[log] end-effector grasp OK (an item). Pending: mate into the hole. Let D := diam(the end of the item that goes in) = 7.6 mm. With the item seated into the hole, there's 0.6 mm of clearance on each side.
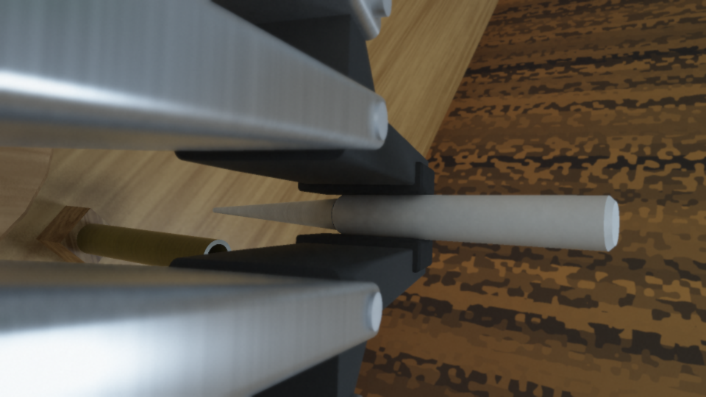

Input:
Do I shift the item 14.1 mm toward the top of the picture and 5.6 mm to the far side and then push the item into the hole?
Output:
No. That move goes the wrong way. Swing the item's back end 6° to the far side, pivoting on its tip. Move the item 14.1 mm toward the bottom of the picture and 5.6 mm to the far side. Then guide it straight in.

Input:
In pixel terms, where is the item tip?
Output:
(214, 210)

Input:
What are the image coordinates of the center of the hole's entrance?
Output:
(217, 258)

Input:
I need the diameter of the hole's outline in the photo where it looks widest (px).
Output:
30 px

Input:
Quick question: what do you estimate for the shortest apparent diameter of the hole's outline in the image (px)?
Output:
21 px

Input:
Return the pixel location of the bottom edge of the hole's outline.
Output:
(215, 273)

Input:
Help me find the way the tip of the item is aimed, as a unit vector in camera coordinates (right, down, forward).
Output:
[-0.80, -0.01, 0.60]

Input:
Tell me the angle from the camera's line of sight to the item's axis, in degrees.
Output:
37°

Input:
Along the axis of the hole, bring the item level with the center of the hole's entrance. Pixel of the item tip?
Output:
(210, 209)

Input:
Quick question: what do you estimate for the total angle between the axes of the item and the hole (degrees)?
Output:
6°
